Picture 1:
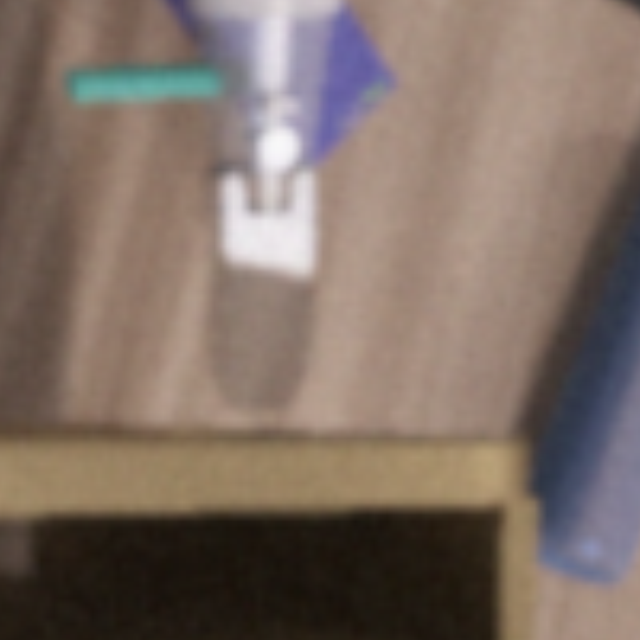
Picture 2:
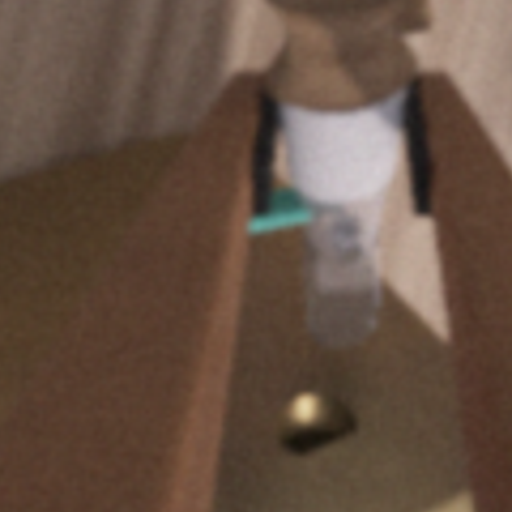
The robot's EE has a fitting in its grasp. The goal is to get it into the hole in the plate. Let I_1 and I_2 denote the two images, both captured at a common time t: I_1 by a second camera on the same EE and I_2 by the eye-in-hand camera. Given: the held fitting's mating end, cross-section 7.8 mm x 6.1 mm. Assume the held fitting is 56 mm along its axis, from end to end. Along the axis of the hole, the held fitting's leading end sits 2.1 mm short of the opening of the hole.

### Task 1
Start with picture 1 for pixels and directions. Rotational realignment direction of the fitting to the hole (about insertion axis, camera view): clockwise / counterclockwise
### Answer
counterclockwise
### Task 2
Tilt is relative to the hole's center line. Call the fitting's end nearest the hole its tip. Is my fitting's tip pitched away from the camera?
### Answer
Yes.
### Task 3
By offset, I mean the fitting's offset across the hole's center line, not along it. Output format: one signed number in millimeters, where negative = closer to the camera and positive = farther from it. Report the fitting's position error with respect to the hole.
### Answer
12.2
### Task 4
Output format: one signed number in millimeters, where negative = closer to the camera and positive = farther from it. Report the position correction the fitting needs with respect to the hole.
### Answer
-12.2
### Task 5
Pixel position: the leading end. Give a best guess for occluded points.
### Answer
[257, 405]
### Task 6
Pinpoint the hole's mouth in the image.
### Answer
[227, 434]
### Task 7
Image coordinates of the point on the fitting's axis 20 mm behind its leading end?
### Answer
[261, 148]
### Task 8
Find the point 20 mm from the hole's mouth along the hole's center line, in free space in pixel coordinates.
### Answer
[231, 150]
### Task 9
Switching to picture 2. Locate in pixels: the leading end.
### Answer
[341, 333]
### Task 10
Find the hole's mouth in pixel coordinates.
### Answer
[316, 426]
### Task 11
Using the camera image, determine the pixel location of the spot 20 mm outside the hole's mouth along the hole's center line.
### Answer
[318, 264]
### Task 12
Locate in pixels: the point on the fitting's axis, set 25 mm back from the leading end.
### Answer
[341, 196]
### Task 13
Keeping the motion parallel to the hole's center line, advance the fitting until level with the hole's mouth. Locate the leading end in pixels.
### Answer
[341, 348]
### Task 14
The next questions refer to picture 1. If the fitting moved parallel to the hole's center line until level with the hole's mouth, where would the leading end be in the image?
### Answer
[257, 432]
